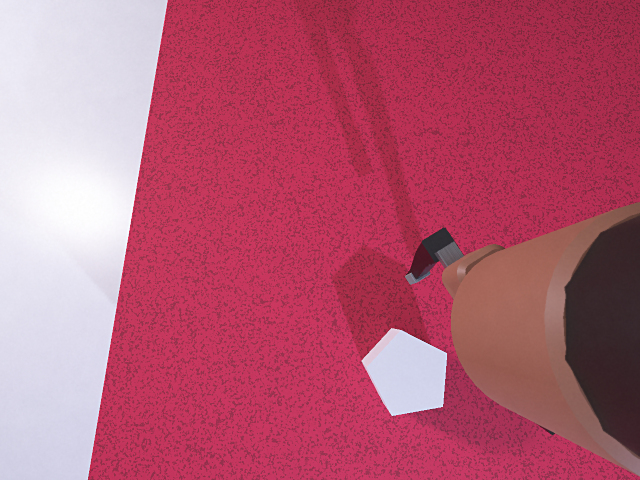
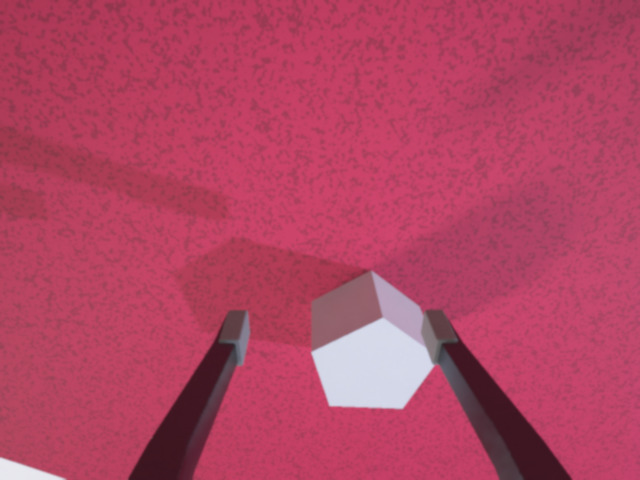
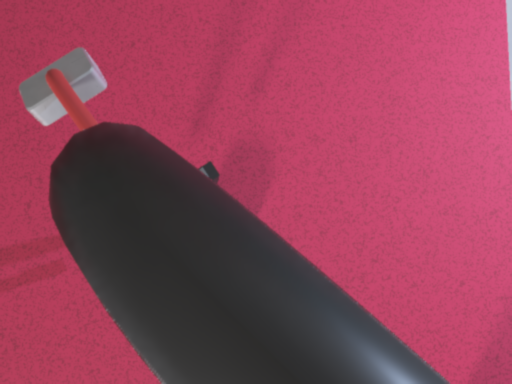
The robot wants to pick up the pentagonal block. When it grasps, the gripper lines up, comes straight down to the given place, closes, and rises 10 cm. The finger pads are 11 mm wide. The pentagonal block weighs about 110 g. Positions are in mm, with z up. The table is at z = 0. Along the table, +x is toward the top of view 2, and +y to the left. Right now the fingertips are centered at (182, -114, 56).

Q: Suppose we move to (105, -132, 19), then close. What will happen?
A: A finger catches its edge, and pushes it aside.

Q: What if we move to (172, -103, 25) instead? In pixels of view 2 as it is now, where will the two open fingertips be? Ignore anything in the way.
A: (238, 298) and (384, 297)

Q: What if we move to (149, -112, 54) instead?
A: (251, 373) and (408, 372)
